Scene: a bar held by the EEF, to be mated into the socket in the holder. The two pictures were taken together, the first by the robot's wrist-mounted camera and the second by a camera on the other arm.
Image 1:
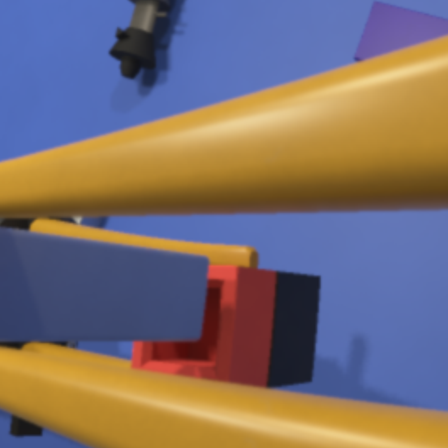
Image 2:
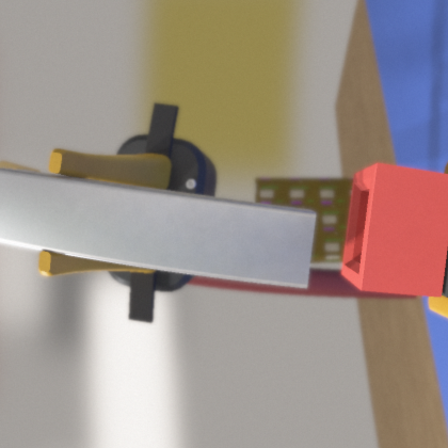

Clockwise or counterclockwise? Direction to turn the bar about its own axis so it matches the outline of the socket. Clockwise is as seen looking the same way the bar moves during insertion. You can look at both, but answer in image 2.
counterclockwise
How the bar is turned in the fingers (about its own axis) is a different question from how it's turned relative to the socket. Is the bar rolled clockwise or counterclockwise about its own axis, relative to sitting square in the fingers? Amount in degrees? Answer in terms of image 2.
clockwise, 3 degrees
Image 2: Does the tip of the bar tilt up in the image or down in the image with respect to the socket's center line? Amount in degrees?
0 degrees
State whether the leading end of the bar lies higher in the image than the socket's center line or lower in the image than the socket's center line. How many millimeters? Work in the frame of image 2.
lower, 7.6 mm
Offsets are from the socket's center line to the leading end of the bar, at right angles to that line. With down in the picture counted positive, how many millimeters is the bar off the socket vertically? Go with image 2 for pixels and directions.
7.6 mm
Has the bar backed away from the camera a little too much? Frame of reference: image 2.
Yes
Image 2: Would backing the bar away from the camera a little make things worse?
Yes
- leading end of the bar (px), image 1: [171, 294]
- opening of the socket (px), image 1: [181, 325]
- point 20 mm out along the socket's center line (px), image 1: [134, 325]
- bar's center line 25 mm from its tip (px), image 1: [105, 290]
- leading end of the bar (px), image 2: [308, 246]
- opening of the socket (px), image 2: [356, 224]
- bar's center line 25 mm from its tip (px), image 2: [219, 235]
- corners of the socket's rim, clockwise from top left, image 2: [354, 189], [368, 185], [358, 265], [345, 258]
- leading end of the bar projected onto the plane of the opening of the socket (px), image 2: [350, 251]
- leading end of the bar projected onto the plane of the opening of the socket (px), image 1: [197, 296]
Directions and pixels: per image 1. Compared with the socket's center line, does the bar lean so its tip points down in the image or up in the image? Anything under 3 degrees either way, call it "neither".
neither
